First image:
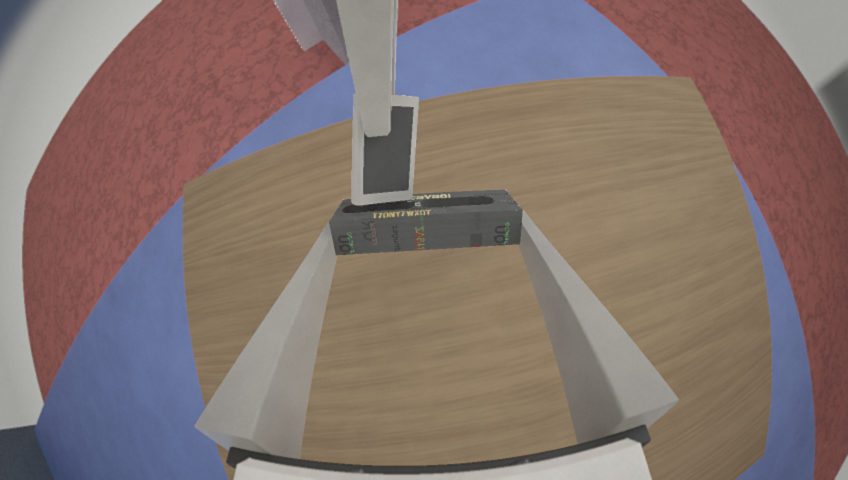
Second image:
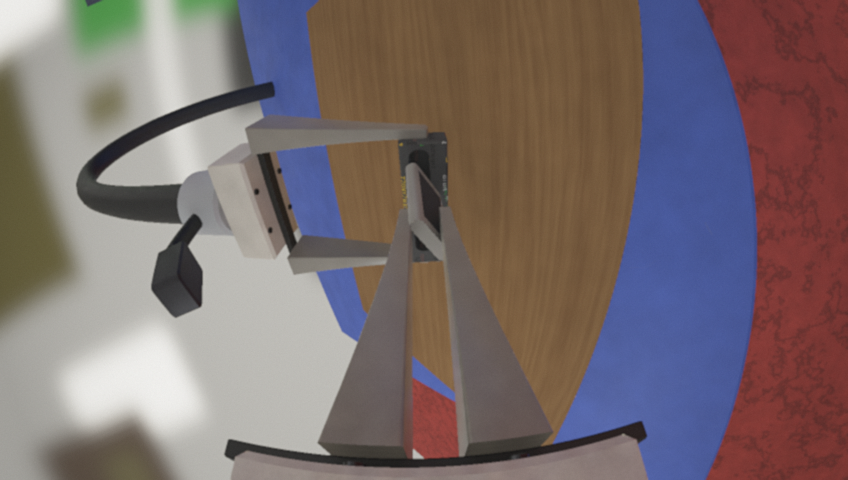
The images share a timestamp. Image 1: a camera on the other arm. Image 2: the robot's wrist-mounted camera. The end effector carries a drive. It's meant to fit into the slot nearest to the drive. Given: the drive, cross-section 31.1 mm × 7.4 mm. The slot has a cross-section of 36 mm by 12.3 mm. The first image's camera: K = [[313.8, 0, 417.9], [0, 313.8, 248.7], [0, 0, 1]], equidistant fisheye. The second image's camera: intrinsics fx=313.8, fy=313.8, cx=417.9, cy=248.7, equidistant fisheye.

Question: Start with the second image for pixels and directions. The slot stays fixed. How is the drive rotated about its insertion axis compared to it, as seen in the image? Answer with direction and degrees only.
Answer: counterclockwise 30 degrees
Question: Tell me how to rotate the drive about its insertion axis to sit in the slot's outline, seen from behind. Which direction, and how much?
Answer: Clockwise, 30 degrees
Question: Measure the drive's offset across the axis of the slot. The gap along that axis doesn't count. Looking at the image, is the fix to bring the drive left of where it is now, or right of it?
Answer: The fix is to bring it left.
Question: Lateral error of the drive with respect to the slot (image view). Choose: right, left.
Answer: Right
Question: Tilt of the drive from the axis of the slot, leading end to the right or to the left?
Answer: left
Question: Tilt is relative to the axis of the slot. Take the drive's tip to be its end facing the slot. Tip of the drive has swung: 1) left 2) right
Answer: 1
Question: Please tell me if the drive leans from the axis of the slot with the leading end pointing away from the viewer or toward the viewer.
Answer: toward
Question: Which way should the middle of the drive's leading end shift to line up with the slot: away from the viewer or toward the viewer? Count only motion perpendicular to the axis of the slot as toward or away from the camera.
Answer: toward
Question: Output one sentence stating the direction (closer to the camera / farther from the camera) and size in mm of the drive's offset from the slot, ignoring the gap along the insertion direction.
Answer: The drive is 2.2 mm farther from the camera.
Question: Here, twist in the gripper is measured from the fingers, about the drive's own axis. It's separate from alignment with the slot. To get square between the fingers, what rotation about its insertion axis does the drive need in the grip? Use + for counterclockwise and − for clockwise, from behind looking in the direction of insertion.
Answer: -30°
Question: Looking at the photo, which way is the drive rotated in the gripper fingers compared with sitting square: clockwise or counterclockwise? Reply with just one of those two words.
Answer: counterclockwise
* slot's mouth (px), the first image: [378, 206]
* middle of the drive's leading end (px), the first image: [382, 200]
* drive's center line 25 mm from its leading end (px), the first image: [384, 149]
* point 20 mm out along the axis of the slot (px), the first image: [373, 166]
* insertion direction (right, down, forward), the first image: [0.07, 0.88, 0.47]
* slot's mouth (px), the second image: [420, 177]
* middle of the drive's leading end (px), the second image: [423, 182]
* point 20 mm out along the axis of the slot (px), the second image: [420, 193]
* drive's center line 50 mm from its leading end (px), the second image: [431, 241]
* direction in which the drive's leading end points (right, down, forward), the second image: [-0.06, -0.72, 0.70]
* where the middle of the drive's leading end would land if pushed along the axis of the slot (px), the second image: [423, 180]
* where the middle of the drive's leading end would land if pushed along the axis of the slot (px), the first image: [383, 204]
